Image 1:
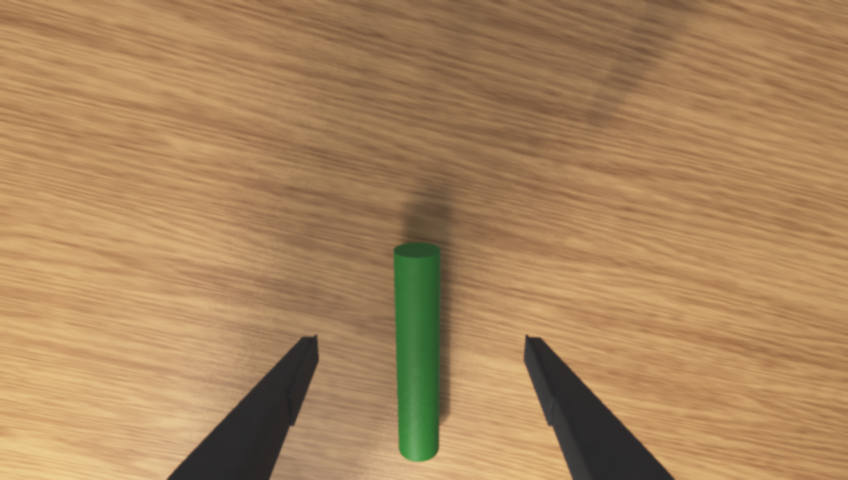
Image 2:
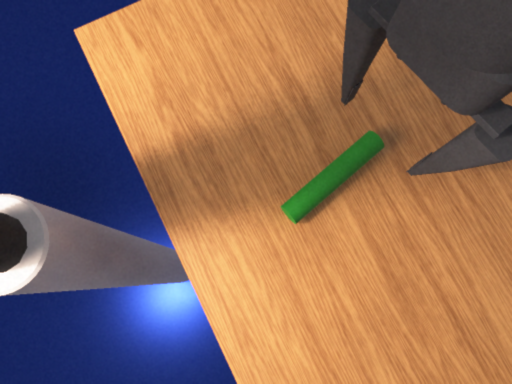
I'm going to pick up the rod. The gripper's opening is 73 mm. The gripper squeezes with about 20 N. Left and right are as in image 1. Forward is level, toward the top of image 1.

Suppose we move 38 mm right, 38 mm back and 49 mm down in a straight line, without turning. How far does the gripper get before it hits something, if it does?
About 65 mm
